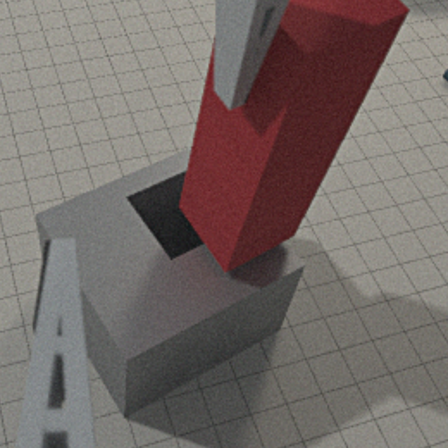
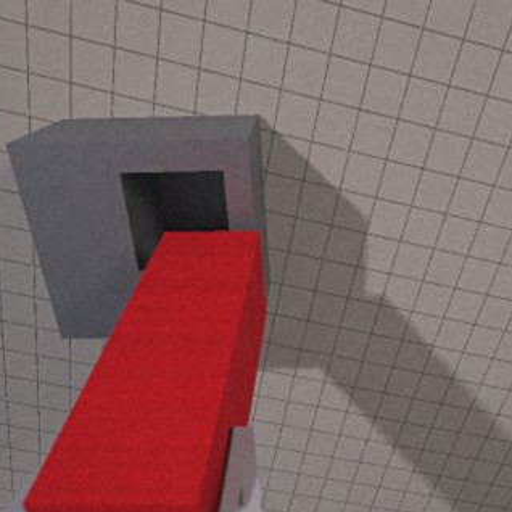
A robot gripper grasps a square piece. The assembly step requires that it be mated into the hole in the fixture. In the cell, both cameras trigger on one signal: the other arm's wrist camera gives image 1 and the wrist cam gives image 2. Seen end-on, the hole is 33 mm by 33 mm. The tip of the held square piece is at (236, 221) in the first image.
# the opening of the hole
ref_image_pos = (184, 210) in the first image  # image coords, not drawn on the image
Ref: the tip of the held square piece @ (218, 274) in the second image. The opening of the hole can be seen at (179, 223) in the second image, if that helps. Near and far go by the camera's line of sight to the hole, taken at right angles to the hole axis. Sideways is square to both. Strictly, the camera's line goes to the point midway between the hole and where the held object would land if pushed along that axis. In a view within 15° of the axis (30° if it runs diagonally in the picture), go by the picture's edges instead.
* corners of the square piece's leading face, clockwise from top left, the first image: (179, 206), (246, 173), (294, 236), (225, 273)
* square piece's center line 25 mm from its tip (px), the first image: (249, 185)
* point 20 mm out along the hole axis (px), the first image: (189, 177)
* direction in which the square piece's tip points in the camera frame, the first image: [-0.08, 0.53, 0.85]
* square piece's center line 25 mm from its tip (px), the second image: (205, 313)
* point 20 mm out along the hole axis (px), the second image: (166, 243)
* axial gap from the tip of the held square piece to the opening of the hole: 4.7 mm
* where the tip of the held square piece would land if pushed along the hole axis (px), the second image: (219, 269)
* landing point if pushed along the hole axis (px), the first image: (234, 228)
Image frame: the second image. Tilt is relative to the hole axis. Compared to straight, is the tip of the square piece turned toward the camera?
Yes
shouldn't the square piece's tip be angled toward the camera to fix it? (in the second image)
no
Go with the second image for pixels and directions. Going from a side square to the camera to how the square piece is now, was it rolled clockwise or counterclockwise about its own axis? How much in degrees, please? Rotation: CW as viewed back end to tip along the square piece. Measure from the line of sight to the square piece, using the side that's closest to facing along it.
22.4 deg counterclockwise
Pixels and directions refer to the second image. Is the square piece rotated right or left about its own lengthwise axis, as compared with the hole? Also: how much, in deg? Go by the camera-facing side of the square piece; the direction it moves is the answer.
0.0 deg
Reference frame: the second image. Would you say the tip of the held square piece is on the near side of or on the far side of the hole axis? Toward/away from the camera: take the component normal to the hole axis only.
far side
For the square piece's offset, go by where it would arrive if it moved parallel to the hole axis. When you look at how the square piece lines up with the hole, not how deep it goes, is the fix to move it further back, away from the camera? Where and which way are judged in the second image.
No
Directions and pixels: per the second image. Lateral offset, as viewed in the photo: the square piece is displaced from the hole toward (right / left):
Right
